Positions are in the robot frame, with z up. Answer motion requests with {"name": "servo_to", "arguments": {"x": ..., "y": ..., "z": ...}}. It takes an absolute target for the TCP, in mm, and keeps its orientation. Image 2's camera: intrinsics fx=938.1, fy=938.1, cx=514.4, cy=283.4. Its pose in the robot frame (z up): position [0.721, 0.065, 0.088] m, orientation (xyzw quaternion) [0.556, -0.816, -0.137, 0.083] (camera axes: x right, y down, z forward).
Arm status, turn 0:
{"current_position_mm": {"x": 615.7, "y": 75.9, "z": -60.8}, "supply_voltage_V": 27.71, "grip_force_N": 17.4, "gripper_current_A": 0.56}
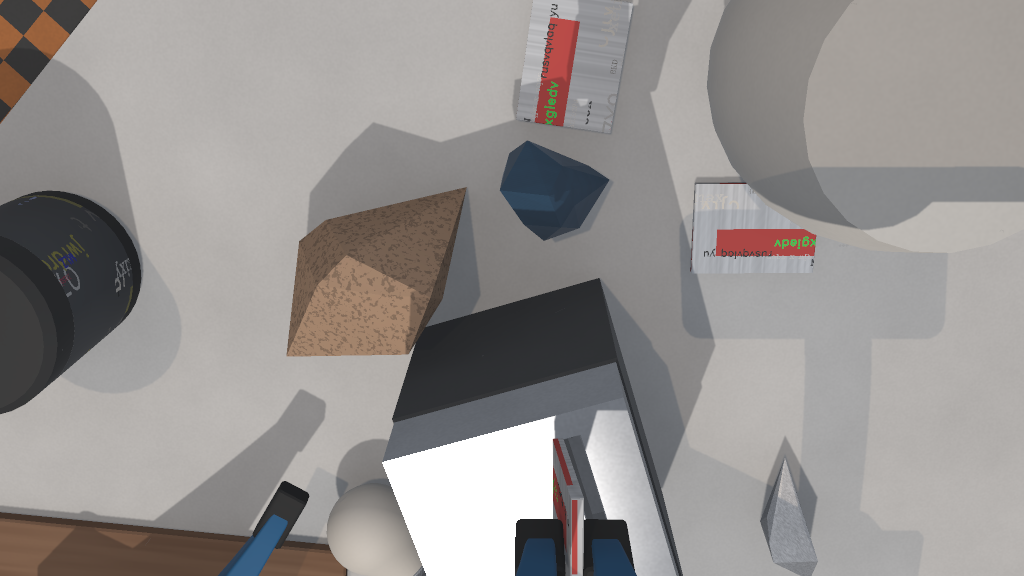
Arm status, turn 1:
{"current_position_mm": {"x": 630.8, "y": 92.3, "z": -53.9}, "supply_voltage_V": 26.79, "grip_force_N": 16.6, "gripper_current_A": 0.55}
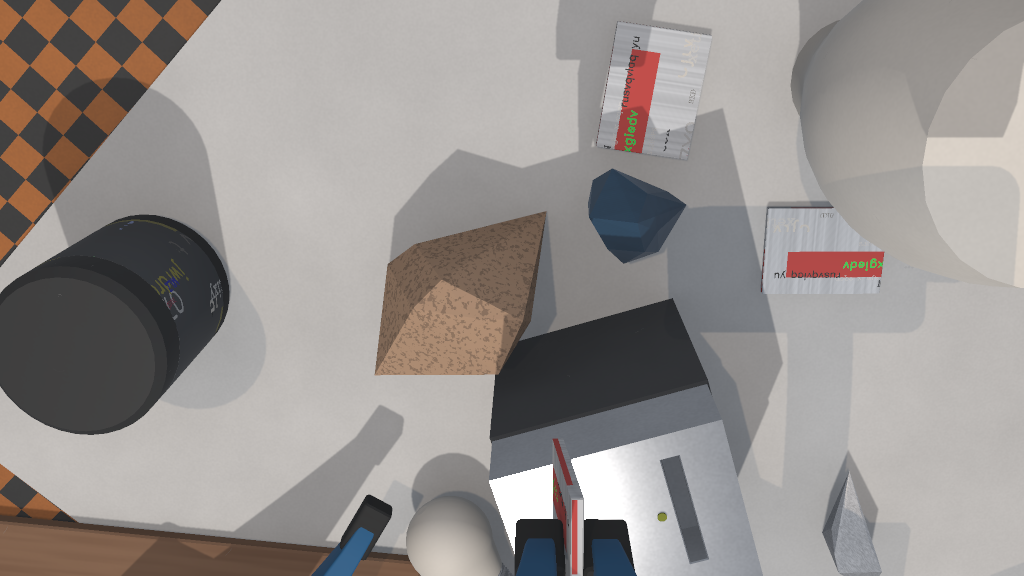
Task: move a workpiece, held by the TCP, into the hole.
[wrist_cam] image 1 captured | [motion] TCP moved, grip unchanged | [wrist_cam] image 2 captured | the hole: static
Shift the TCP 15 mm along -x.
{"name": "servo_to", "arguments": {"x": 615.8, "y": 92.3, "z": -53.9}}
